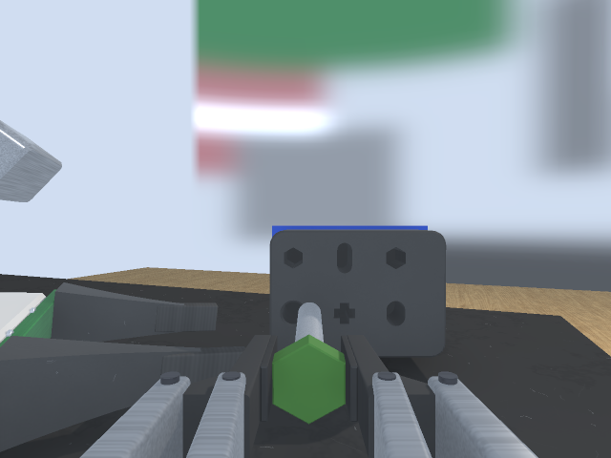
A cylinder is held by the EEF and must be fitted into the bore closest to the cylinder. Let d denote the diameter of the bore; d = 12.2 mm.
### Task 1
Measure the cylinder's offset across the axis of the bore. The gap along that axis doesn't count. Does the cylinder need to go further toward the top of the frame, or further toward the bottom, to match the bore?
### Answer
Further toward the bottom
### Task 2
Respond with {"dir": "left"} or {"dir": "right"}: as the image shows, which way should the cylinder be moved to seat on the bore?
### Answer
{"dir": "left"}
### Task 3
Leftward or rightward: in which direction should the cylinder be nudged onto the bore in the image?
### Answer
Leftward
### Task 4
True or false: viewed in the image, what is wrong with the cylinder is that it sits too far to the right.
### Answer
True
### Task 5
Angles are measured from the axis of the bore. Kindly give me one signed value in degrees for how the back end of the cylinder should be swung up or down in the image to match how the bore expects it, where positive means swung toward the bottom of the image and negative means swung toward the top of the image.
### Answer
-3.7°
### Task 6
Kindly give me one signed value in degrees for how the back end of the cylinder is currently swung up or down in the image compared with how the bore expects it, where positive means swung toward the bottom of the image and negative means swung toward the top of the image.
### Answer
+3.7°
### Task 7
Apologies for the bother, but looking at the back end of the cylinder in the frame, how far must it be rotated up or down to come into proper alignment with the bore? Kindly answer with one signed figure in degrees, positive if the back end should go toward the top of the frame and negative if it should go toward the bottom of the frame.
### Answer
+3.7°
